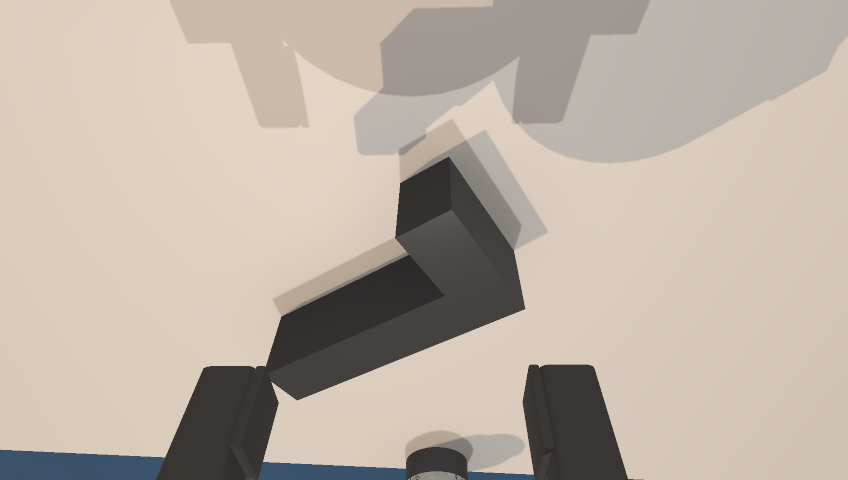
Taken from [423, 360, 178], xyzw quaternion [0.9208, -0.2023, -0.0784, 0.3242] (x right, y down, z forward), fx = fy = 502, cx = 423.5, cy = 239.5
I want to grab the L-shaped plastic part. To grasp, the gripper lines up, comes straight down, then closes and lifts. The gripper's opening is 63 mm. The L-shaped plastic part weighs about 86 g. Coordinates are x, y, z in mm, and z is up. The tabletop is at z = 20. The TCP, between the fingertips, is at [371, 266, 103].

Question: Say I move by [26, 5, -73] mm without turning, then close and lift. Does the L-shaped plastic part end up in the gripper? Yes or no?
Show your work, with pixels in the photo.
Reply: Open fingertips: [379, 175] and [563, 173]
Their height above the table: 10 mm
Way in: clear.
The fingers overlap it by 23 mm from their tips.
They meet a corner or a slope.
That's too steep for friction to hold.
Answer: No

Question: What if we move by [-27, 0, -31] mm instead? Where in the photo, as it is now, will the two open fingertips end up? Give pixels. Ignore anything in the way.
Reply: [227, 321] and [428, 320]

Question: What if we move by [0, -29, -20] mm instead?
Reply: [342, 380] and [544, 379]

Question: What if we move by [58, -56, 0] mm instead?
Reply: [559, 443] and [785, 443]

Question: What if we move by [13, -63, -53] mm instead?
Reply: [425, 348] and [585, 347]

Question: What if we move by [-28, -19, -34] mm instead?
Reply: [263, 348] and [448, 347]

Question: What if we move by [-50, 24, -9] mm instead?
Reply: [72, 352] and [308, 351]

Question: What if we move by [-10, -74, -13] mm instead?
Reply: [379, 473] and [556, 473]
